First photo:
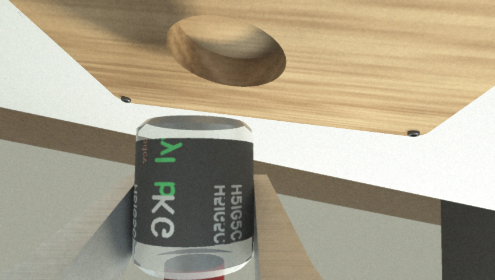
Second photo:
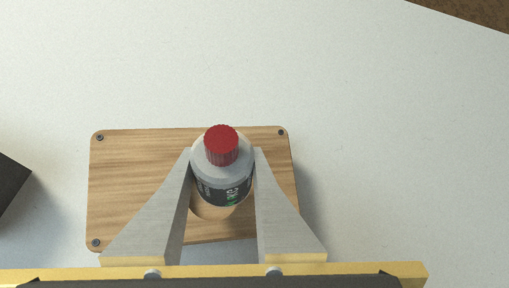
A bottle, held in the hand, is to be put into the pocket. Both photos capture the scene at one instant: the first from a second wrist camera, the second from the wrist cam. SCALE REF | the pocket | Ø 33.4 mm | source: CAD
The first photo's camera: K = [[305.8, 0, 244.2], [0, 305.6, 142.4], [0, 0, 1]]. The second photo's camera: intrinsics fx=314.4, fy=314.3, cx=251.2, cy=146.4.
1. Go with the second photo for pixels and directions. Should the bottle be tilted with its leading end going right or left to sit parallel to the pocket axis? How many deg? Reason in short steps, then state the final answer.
Leading end at (224, 184)
30 mm back along its center line: (222, 157)
If it were straight, that would be at (233, 170)
The difference has a component of 10.6 px left
At about 2.14 px/mm, that's 10.6 / 2.14 = 5.0 mm
Its back end leans asin(5.0 / 30) = 10° that way, so its leading end points right
Final answer: left, 10 degrees

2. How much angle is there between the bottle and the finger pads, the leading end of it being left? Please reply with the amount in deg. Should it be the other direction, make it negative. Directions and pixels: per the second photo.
0

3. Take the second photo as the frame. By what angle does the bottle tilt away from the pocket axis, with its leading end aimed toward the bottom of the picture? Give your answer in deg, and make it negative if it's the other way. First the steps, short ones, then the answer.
Leading end at (224, 184)
30 mm back along its center line: (222, 157)
If it were straight, that would be at (233, 170)
The difference has a component of 12.4 px toward the top of the picture
At about 2.07 px/mm, that's 12.4 / 2.07 = 6.0 mm
Its back end leans asin(6.0 / 30) = 12° that way, so its leading end points toward the bottom of the picture
Final answer: +12

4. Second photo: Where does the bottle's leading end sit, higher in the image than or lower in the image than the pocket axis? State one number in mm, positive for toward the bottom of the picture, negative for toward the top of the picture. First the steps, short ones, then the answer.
Leading end at (224, 184), pocket at (213, 192)
Gap along the axis ≈ 20.2 mm
Pushed straight in, it lands at (219, 191)
Its miss has a component of 1.8 px toward the top of the picture
Scale that way ≈ 1.63 px/mm
Offset = 1.8 / 1.63 = 1.1 mm
Final answer: -1.1

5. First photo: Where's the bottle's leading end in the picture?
(196, 123)

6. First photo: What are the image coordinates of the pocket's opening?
(226, 57)

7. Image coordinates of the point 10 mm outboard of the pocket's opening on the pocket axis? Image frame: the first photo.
(219, 89)

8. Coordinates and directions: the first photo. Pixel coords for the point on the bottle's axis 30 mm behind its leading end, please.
(195, 241)

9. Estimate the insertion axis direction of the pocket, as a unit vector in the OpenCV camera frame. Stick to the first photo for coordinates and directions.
[0.17, -0.94, 0.29]

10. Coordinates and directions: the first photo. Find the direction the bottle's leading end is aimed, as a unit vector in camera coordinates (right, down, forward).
[0.00, -1.00, 0.09]

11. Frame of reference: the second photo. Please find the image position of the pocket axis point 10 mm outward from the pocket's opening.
(214, 189)

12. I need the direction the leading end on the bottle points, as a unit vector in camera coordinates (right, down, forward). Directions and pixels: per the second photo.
[-0.04, 0.51, 0.86]

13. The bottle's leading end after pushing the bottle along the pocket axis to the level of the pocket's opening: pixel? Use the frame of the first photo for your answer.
(211, 57)
